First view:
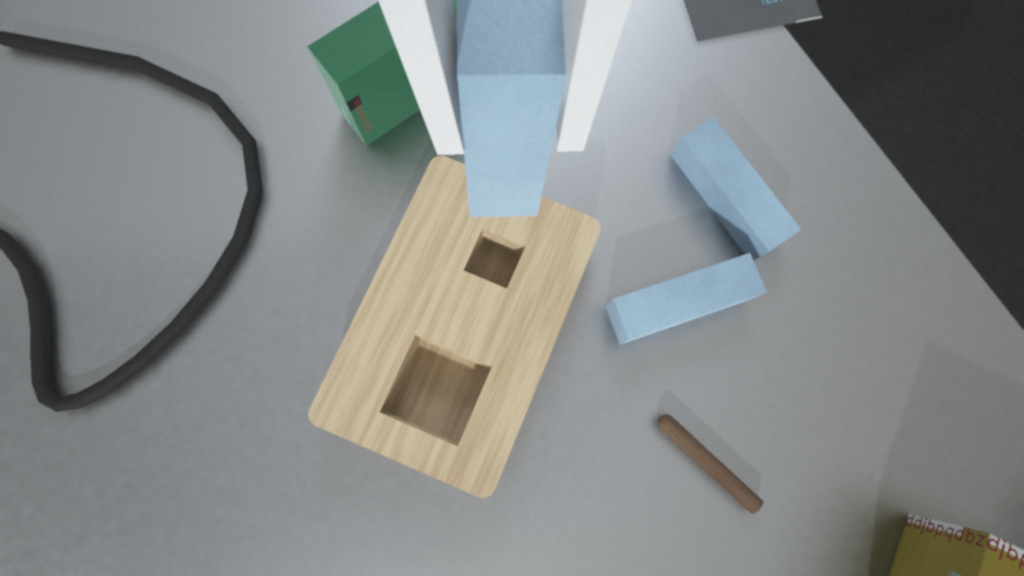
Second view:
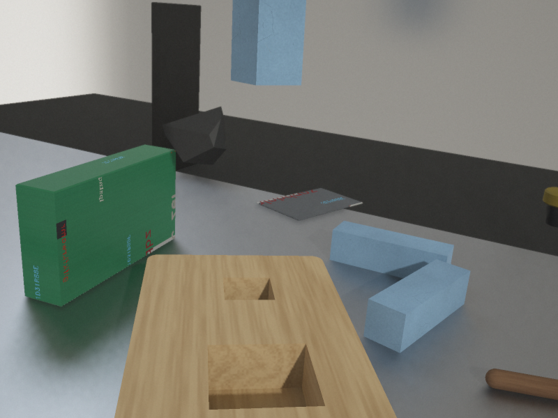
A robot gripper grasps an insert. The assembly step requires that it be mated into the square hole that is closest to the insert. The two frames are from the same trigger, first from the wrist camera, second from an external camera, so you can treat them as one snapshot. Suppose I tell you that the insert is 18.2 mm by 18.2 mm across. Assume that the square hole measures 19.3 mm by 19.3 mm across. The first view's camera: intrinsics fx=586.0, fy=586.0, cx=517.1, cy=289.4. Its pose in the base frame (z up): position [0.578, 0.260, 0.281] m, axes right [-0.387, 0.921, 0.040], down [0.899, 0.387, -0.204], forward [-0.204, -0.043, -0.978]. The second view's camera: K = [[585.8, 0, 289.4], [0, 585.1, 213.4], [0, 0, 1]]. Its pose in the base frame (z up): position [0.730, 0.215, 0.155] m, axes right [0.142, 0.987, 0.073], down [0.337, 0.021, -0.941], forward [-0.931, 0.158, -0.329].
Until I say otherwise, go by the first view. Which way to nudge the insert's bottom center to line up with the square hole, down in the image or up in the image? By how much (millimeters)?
Up, 0.6 mm

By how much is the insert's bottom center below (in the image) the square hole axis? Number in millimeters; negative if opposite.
+0.6

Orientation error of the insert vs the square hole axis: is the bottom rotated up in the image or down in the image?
Down

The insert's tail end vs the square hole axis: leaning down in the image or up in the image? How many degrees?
Up, 3°

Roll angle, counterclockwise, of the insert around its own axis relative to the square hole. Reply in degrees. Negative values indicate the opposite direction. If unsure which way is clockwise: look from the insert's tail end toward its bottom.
+25

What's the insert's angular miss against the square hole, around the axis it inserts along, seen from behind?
25 degrees counterclockwise

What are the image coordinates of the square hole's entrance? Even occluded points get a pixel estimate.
[494, 258]

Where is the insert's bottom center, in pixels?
[502, 185]

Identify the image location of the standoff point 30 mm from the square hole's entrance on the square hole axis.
[494, 236]

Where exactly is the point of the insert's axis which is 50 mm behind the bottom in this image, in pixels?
[508, 75]

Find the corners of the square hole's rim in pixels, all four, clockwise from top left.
[482, 228], [525, 246], [507, 288], [463, 270]

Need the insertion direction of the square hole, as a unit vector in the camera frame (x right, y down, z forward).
[-0.04, 0.20, 0.98]

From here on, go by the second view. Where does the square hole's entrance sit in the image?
[248, 288]

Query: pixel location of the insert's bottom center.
[265, 82]

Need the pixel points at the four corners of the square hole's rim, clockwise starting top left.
[222, 277], [269, 277], [275, 299], [224, 299]

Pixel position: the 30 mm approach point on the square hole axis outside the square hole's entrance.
[252, 217]

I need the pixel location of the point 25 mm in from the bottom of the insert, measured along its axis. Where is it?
[268, 8]

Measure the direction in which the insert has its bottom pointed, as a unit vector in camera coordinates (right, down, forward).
[-0.05, 0.96, 0.29]

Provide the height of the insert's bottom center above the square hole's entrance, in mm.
80.5 mm

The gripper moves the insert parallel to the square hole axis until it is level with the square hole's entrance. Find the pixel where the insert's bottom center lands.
[253, 288]

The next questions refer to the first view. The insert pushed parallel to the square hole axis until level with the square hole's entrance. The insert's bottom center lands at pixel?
[499, 259]
